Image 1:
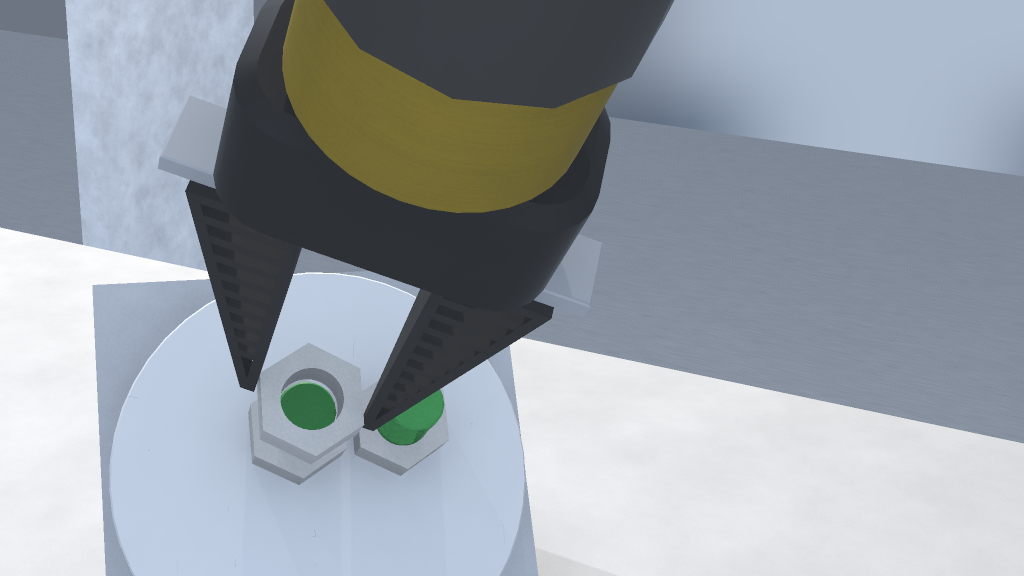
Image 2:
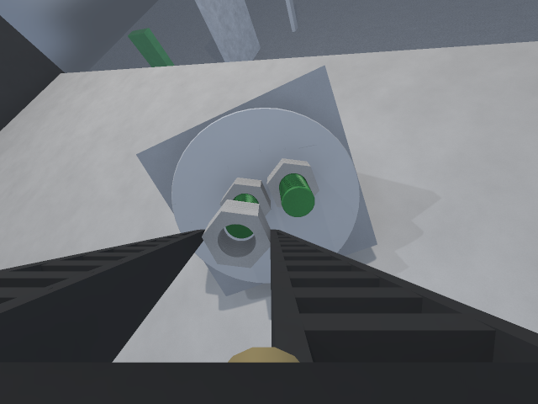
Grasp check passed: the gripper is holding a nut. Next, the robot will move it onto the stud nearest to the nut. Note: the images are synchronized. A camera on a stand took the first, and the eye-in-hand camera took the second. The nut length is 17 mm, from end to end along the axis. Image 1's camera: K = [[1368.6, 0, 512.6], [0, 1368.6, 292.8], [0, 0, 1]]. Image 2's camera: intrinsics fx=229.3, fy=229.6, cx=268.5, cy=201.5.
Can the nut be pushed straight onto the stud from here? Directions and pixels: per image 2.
Yes. It's lined up and straight, so push it straight on.
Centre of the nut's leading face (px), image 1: (307, 409)
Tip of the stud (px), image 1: (306, 410)
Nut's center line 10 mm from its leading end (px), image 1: (310, 403)
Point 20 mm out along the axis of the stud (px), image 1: (312, 397)
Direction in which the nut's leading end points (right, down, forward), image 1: [-0.24, 0.27, 0.93]
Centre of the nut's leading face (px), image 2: (240, 226)
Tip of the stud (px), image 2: (240, 225)
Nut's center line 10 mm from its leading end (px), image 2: (238, 234)
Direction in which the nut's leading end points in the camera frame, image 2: [0.00, -0.37, 0.93]
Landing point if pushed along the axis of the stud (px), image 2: (240, 225)
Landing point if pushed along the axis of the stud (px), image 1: (306, 410)
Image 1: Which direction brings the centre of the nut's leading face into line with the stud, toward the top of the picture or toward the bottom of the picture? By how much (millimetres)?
0.0 mm
